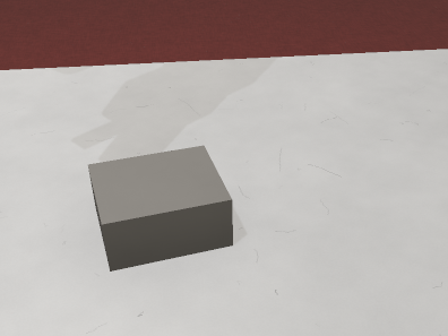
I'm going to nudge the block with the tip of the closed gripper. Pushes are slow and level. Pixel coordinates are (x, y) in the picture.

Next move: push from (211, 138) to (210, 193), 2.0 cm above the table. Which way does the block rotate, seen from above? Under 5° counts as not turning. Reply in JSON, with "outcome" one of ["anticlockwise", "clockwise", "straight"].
{"outcome": "clockwise"}
